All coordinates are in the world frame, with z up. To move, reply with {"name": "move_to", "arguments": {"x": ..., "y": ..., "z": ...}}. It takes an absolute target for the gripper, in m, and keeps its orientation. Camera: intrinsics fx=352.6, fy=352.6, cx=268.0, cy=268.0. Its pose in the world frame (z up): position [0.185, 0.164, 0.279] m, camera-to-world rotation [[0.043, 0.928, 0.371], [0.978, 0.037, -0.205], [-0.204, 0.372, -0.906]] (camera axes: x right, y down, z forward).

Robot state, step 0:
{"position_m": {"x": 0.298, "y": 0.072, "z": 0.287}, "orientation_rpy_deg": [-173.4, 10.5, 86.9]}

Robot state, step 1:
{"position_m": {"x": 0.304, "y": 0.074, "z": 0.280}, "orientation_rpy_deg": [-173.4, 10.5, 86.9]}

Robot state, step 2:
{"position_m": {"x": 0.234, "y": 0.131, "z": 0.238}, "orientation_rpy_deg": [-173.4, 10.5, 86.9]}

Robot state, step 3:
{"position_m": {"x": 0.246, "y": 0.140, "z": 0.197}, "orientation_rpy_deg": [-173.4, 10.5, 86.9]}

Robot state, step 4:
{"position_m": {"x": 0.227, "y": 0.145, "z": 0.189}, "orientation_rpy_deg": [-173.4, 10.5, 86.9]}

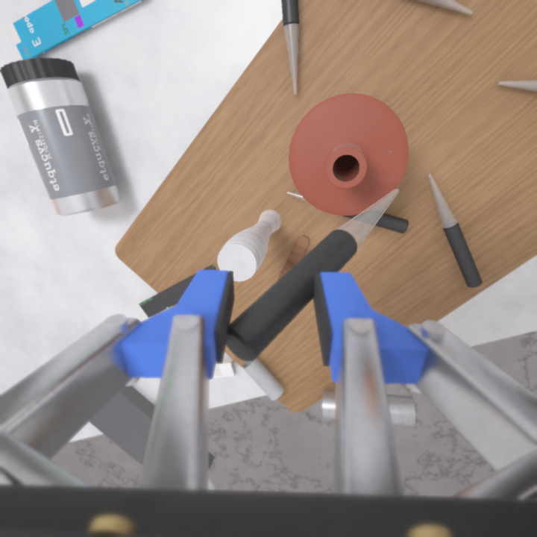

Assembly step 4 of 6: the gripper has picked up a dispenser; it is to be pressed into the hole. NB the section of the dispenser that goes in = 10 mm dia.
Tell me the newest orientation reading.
[-173.4, 10.5, 86.9]

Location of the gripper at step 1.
{"x": 0.304, "y": 0.074, "z": 0.280}
